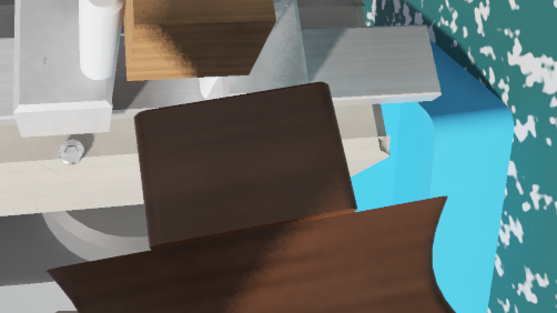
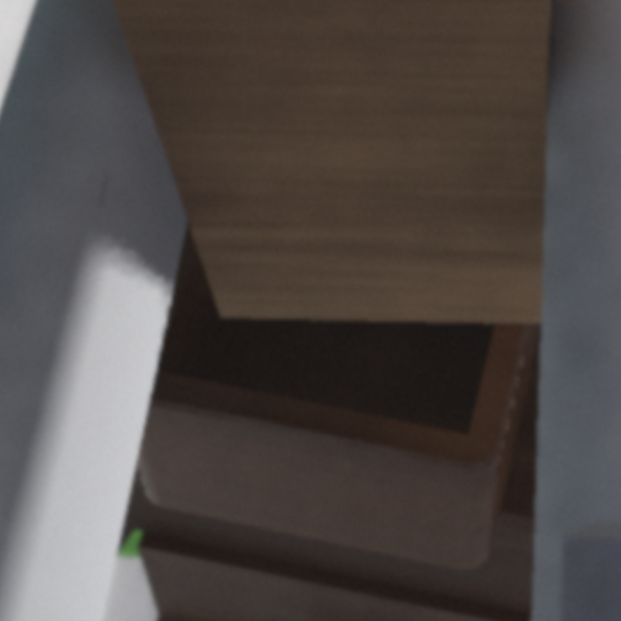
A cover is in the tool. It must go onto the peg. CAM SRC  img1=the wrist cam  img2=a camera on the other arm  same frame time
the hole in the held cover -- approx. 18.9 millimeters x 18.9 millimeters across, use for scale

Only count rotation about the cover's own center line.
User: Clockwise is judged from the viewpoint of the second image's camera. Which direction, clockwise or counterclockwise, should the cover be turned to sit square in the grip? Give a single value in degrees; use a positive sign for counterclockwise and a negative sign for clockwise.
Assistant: -2
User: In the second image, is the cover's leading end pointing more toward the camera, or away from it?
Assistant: toward
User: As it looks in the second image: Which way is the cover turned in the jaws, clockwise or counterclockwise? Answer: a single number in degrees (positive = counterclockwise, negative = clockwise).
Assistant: 2
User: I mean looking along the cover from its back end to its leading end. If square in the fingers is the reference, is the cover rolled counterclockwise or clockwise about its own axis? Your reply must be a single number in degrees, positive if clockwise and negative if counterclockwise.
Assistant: 2
